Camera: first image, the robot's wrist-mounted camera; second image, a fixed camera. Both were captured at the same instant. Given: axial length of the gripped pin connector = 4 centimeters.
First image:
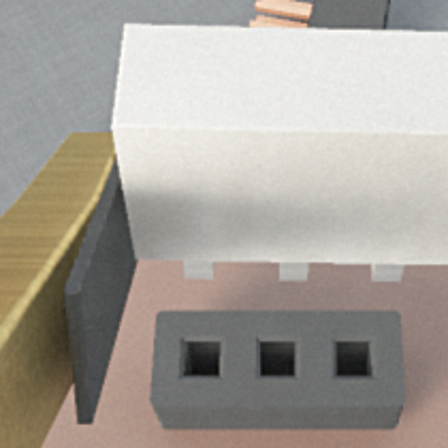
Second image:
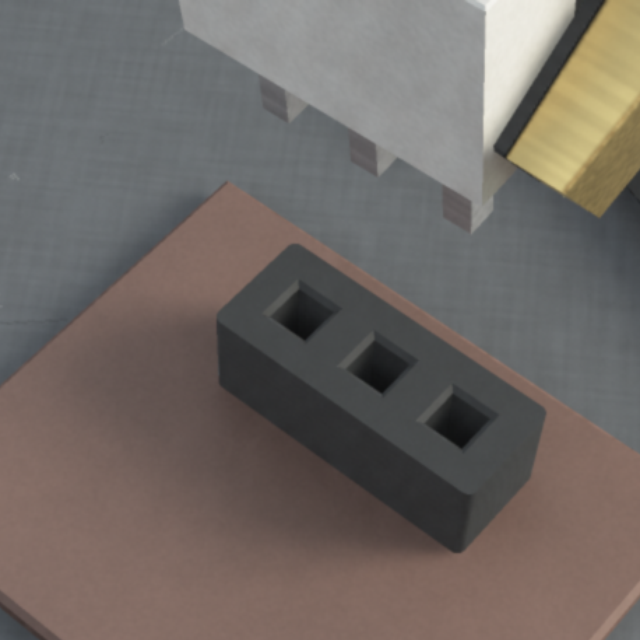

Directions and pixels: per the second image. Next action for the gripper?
Swing the gripped pin connector's upper end 5° right and 4° away from the camera, pivoting on its leading end. Shift the gripped pin connector 2 mm right and 1 mm toward the camera. Then slide it straight in.
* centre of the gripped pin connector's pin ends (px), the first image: [292, 267]
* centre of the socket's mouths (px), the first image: [278, 357]
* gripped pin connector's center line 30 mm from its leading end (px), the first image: [302, 132]
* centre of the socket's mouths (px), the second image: [378, 363]
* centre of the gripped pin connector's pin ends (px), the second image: [375, 158]
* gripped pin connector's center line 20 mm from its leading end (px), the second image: [366, 24]
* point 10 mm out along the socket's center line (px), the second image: [383, 313]
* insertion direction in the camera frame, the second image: [0.02, 0.50, 0.87]
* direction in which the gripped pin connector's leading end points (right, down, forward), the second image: [0.11, 0.45, 0.89]
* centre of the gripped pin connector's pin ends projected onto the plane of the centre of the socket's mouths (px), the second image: [358, 355]
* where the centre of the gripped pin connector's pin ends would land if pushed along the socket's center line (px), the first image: [294, 353]
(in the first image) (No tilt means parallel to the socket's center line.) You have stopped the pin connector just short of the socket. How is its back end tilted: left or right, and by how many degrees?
Right, 2°
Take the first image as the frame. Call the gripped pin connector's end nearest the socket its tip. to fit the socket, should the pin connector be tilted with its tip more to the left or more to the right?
right
